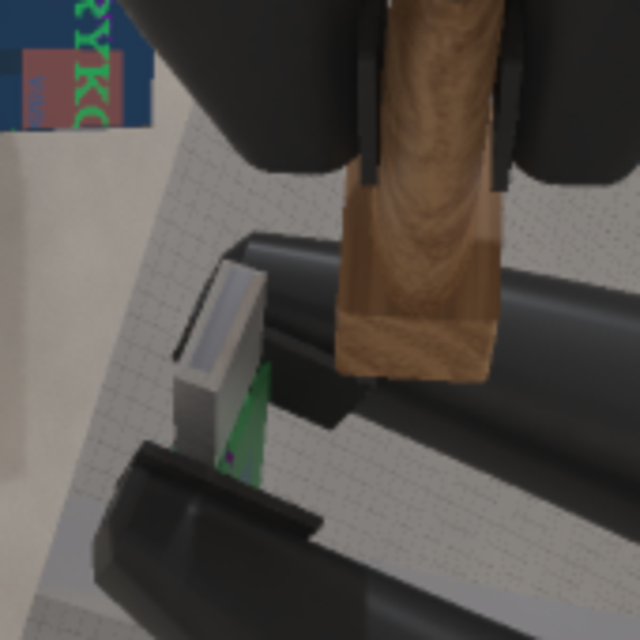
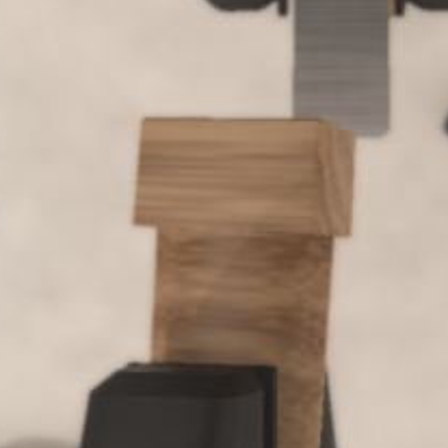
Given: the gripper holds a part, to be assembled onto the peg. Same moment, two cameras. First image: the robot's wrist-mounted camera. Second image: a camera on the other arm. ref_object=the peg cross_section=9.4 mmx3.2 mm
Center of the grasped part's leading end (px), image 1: (415, 272)
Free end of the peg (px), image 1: (220, 319)
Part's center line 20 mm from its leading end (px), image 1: (433, 113)
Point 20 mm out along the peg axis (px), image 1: (224, 186)
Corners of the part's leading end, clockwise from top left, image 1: (347, 165), (492, 174), (487, 385), (333, 376)
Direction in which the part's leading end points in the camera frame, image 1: [-0.03, 0.51, 0.86]
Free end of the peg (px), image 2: (341, 138)
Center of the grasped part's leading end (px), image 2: (250, 125)
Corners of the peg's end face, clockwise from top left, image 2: (300, 137), (382, 137), (381, 140), (301, 140)
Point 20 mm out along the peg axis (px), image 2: (342, 355)
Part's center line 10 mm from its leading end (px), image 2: (243, 243)
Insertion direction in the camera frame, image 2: [0.00, -0.96, 0.28]
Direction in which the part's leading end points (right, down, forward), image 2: [0.05, -0.97, 0.22]
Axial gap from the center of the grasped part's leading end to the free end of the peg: 1 mm
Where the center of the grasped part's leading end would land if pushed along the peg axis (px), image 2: (250, 115)
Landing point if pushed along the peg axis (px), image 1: (414, 277)
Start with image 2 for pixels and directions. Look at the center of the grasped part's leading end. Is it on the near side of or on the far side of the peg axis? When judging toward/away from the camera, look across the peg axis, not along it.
Near side
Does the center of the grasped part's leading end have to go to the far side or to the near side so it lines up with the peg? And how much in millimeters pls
Far side, 11 mm
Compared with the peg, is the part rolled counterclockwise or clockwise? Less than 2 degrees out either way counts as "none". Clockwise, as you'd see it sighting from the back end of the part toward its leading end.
Counterclockwise
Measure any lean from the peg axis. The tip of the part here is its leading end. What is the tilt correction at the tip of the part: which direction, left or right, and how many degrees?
Left, 3°
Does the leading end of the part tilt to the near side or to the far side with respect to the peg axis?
Near side
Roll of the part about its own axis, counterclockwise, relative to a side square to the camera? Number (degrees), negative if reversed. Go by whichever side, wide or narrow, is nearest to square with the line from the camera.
+21
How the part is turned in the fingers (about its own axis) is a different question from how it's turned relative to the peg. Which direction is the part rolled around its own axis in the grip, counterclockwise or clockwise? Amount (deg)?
0 degrees
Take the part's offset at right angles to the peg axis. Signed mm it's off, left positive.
8 mm
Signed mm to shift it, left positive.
-8 mm
